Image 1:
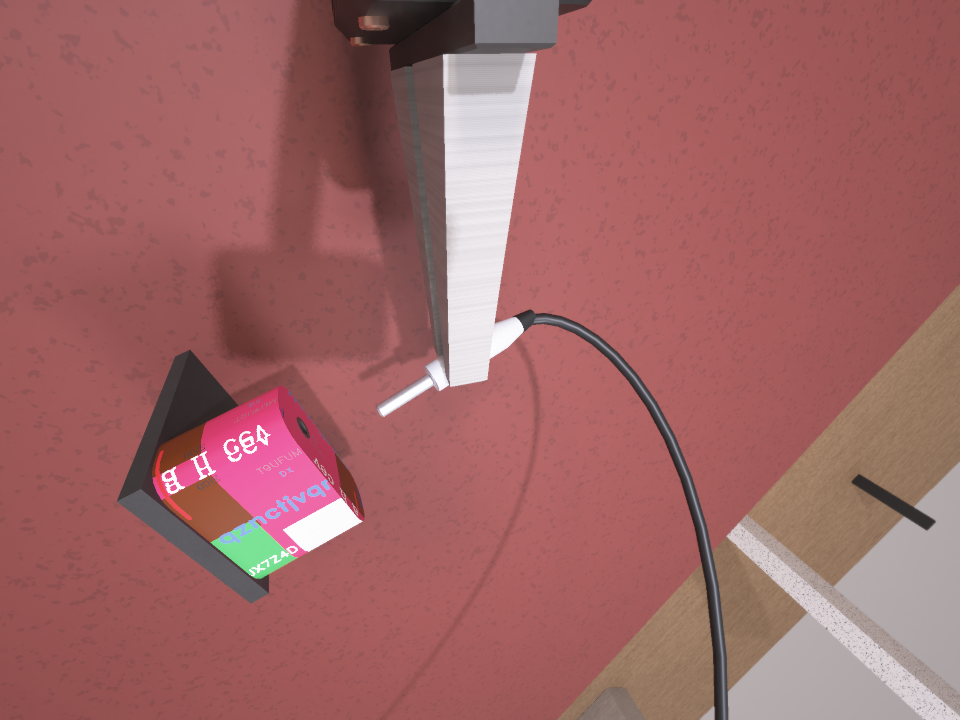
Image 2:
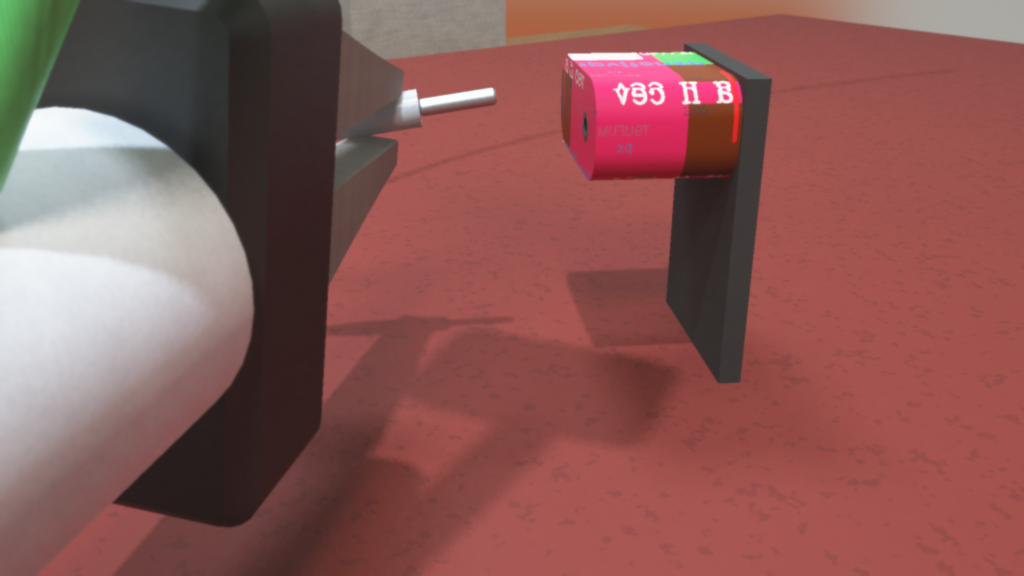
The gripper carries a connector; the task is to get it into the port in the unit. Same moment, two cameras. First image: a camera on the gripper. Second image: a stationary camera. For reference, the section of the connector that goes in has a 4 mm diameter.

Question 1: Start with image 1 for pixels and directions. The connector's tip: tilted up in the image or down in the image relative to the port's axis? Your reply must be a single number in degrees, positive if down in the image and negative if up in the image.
+4
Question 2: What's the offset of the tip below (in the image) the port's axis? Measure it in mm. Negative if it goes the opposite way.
+5.9
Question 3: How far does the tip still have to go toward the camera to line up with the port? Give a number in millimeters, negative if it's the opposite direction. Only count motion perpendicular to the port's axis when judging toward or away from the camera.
-4.5
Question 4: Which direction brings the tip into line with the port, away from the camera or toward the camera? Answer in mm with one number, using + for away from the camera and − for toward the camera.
+4.5
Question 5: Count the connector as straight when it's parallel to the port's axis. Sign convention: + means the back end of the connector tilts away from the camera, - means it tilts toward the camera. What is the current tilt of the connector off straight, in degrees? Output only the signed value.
+7
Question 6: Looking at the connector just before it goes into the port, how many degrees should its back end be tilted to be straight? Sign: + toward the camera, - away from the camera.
+7°
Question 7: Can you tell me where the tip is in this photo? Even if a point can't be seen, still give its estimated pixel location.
[378, 412]
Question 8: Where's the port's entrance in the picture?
[303, 427]
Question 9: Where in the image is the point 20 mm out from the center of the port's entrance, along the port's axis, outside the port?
[367, 394]
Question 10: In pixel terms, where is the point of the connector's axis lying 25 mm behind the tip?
[451, 366]
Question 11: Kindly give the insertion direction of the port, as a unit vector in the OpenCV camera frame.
[-0.87, 0.46, -0.16]
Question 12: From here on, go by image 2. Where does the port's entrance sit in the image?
[585, 126]
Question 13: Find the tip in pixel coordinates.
[495, 96]
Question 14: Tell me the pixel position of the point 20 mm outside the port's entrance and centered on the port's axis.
[500, 128]
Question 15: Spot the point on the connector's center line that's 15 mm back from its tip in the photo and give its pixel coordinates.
[431, 106]
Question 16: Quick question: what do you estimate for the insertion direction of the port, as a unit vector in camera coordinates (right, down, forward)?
[0.99, -0.04, 0.10]
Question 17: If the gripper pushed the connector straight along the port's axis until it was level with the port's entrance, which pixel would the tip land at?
[584, 94]
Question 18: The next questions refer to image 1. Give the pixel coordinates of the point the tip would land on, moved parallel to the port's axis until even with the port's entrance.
[309, 448]
